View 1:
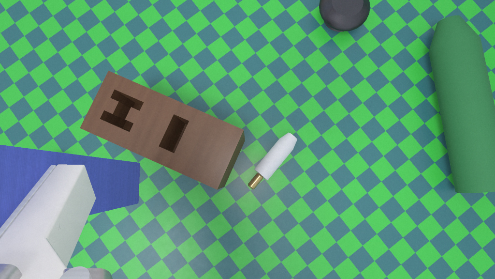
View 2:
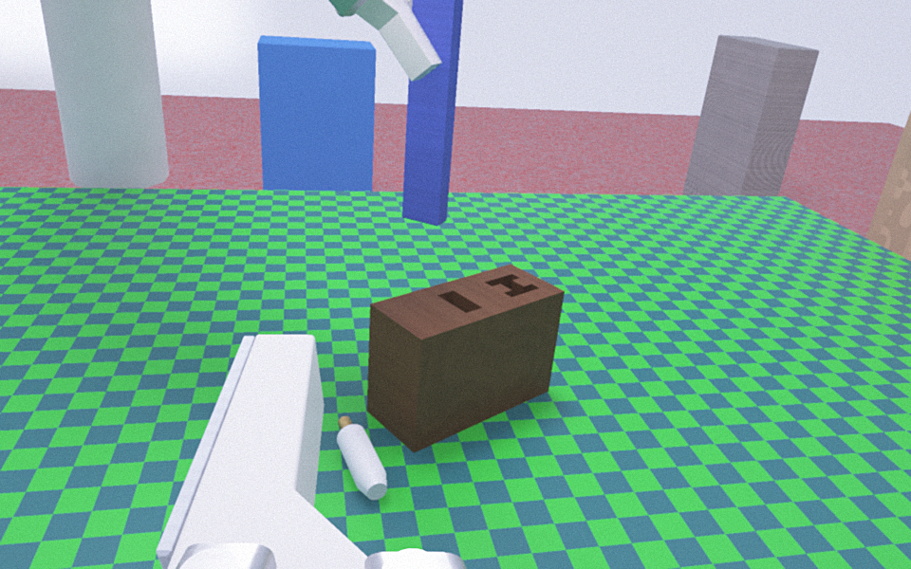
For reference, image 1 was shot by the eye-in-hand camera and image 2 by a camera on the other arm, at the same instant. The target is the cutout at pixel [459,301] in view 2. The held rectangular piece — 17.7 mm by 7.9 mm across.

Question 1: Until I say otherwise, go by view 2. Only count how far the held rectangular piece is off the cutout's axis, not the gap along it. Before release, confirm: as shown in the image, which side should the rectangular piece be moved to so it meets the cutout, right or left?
Right
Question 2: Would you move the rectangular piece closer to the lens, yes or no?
Yes
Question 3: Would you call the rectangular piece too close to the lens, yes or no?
No
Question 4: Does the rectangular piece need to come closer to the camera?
Yes.
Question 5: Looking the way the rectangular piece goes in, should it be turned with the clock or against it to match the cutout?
With it
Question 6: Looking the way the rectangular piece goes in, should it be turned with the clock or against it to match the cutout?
With it
